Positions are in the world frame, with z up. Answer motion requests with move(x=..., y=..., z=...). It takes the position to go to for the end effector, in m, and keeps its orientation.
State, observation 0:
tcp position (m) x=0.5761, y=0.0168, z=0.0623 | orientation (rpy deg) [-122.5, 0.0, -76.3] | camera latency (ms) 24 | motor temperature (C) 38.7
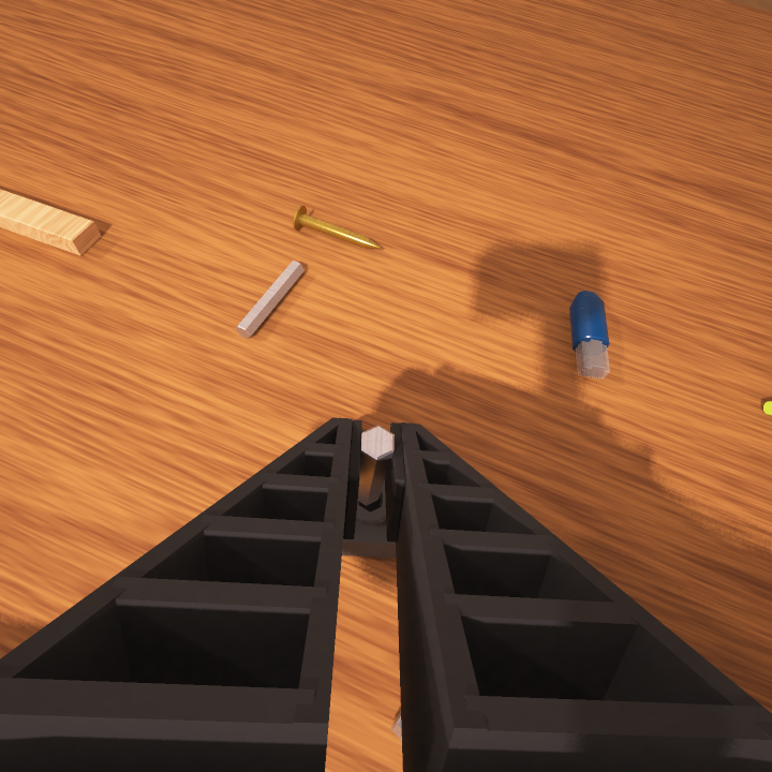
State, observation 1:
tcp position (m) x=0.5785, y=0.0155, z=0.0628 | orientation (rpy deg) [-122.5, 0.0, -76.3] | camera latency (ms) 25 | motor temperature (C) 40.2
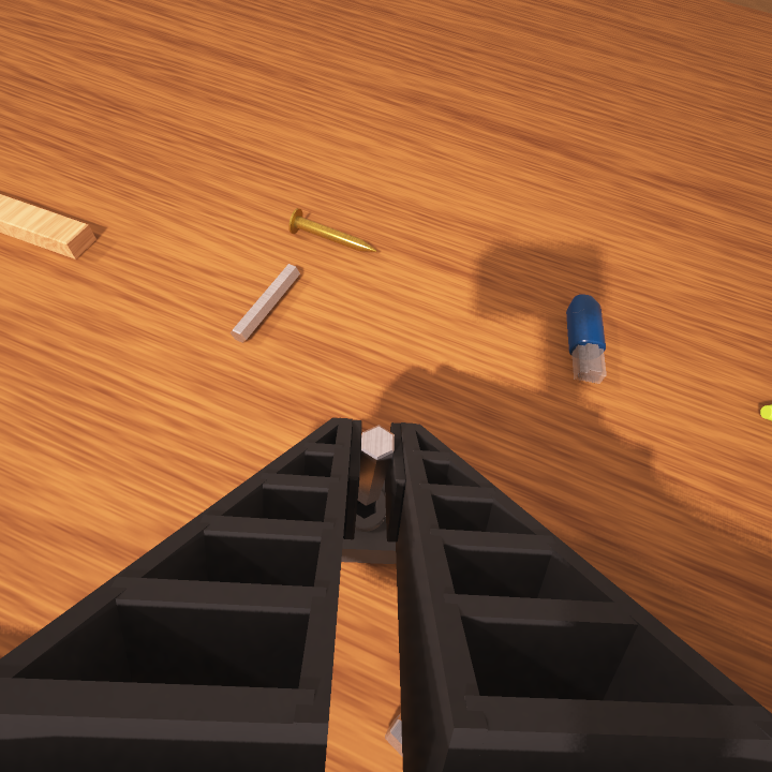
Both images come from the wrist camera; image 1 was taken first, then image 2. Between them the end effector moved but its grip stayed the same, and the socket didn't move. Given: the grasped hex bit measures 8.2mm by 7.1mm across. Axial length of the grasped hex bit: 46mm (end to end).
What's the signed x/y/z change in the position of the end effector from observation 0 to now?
x=0.0024, y=-0.0013, z=0.0005
